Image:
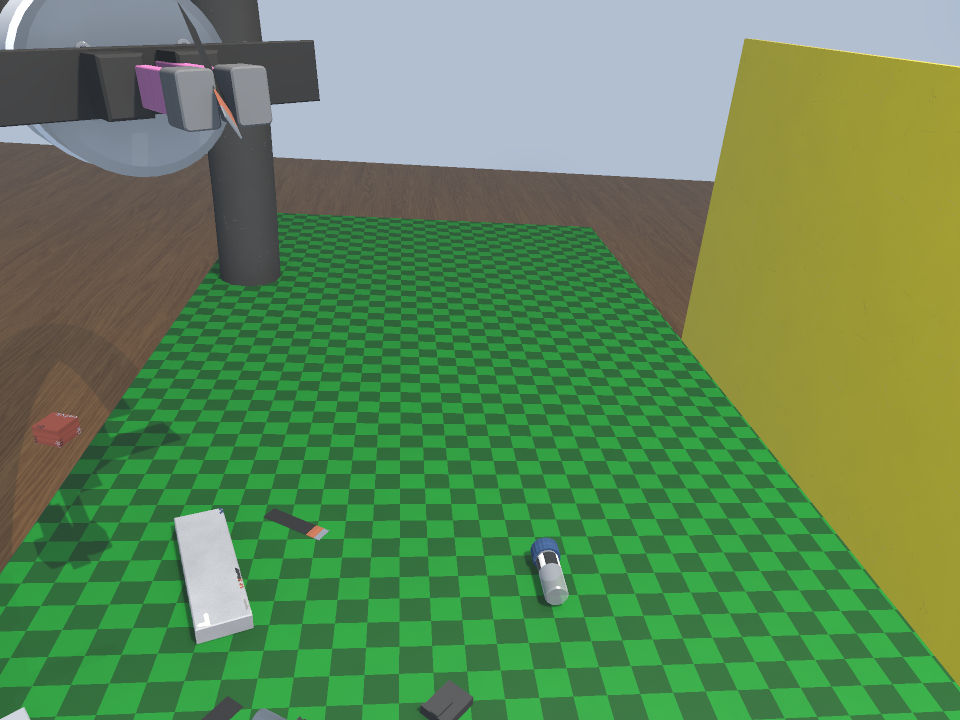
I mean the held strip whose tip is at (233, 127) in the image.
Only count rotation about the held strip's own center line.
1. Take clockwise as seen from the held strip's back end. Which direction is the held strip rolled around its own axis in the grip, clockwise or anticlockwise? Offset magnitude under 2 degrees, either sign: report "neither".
clockwise
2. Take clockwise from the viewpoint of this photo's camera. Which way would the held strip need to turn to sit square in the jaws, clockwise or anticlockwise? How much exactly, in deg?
clockwise, 31.8 degrees
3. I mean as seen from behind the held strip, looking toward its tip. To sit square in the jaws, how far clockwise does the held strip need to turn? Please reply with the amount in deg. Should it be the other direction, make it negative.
-31.8
